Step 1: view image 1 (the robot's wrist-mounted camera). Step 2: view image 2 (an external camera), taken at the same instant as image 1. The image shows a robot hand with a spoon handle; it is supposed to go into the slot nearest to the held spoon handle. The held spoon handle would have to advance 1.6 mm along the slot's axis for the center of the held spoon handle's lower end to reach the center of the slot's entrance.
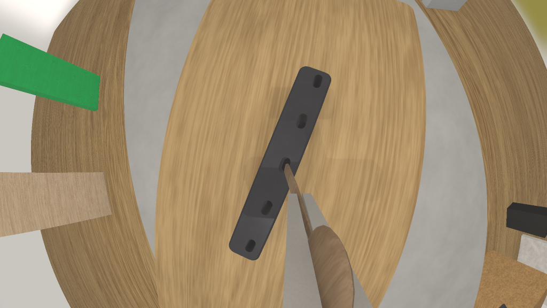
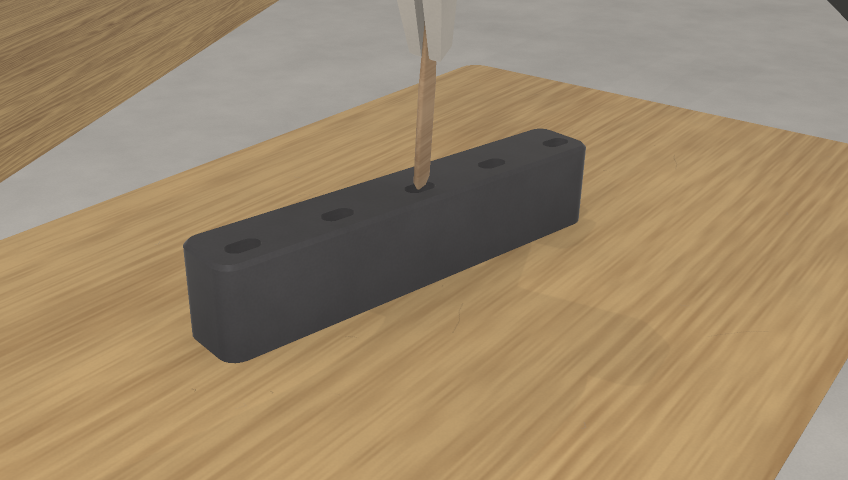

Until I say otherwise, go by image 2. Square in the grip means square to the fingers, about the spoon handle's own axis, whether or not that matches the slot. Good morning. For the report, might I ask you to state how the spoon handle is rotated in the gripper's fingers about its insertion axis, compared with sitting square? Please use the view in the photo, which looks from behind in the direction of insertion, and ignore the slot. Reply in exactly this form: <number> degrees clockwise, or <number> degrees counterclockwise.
12.6 degrees clockwise
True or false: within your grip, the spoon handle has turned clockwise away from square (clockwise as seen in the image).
True
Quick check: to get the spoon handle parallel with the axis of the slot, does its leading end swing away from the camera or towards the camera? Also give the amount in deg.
19.1° towards
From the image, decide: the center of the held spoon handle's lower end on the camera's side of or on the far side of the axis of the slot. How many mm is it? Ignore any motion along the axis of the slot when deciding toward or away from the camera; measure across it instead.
2 mm to the camera's side
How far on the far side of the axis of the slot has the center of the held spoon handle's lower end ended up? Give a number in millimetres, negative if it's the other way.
-2
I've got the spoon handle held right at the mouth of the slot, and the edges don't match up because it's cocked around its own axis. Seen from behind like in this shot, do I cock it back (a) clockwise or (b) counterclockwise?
a
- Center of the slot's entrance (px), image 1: (284, 164)
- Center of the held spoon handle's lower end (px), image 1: (285, 166)
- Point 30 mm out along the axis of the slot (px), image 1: (281, 165)
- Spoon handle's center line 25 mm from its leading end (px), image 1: (289, 176)
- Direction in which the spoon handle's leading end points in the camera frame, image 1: [-0.05, -0.23, 0.97]
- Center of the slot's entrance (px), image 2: (419, 187)
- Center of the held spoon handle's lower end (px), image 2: (421, 185)
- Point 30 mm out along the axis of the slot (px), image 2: (421, 116)
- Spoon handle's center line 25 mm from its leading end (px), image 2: (424, 137)
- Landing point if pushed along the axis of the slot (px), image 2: (421, 189)
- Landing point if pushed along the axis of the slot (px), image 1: (286, 166)
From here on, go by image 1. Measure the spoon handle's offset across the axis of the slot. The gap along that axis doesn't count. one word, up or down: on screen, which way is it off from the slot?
down
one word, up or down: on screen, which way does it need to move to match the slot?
up
